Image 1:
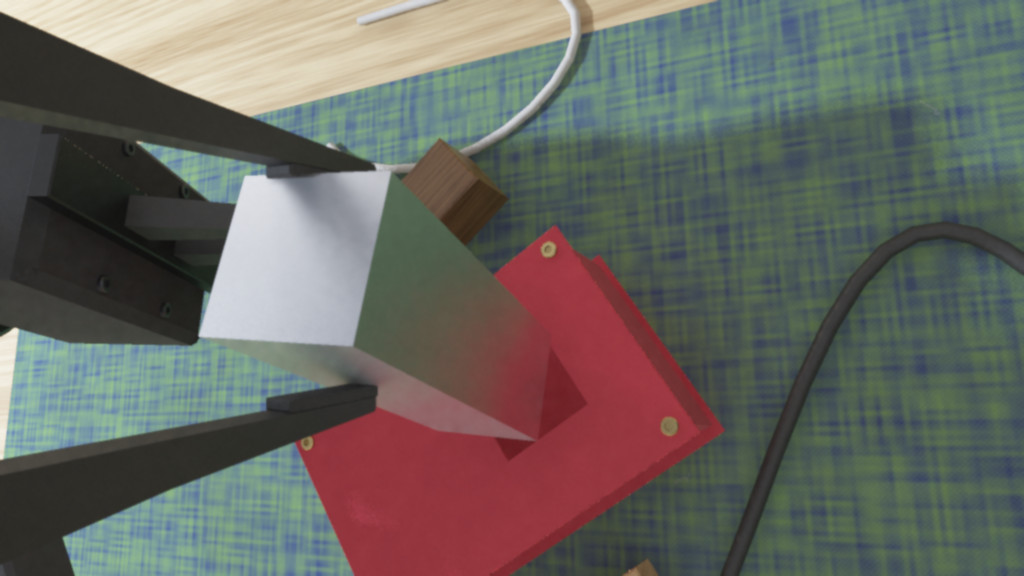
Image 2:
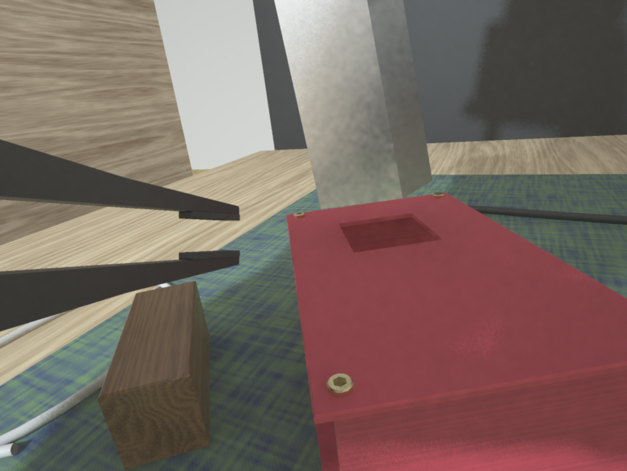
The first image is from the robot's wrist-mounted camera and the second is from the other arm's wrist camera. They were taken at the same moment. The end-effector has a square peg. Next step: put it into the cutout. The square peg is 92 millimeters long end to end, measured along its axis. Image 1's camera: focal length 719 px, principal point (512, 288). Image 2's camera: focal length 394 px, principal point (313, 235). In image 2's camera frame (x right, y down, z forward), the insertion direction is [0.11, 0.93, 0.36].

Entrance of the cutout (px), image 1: (521, 390)
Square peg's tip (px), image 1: (494, 382)
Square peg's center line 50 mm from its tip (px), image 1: (412, 330)
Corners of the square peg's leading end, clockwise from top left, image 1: (455, 329), (551, 334), (537, 441), (438, 430)
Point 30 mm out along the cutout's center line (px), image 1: (472, 385)
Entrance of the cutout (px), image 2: (385, 230)
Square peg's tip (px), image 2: (378, 194)
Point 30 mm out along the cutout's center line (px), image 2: (381, 145)
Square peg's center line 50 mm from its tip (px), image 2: (348, 39)
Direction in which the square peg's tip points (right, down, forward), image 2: [0.22, 0.96, 0.20]
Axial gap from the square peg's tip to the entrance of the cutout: 13.8 mm
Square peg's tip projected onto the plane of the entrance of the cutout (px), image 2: (380, 232)
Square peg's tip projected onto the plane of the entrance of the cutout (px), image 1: (515, 385)
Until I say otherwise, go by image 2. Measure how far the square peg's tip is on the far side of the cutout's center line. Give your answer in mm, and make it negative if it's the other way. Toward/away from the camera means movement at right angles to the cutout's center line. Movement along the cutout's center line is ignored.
-1.3
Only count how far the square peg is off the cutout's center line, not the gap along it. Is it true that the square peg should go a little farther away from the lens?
Yes
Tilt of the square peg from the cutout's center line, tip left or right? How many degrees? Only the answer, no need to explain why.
Right, 7.6 deg
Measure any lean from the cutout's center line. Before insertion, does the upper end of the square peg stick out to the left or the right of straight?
left
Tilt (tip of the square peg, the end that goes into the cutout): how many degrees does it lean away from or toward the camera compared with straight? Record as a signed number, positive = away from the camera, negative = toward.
-8.3°
